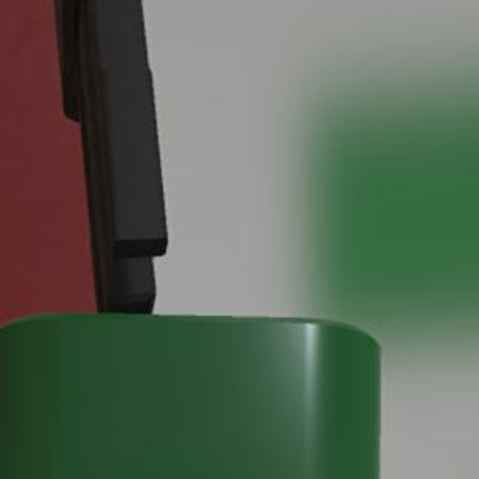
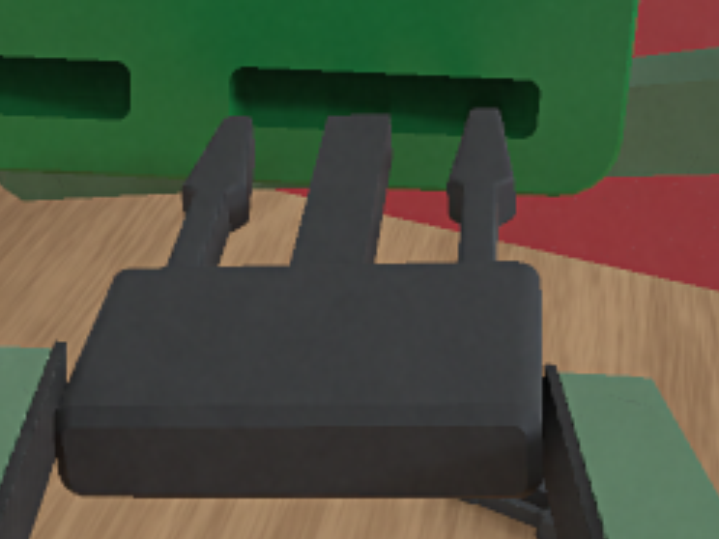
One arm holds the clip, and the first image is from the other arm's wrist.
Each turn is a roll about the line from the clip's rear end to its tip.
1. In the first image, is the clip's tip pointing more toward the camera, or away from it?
Toward
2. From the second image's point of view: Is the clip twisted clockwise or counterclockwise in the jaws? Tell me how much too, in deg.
Counterclockwise, 7 degrees
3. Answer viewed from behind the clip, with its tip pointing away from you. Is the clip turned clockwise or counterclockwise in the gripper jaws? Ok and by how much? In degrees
Counterclockwise, 7 degrees
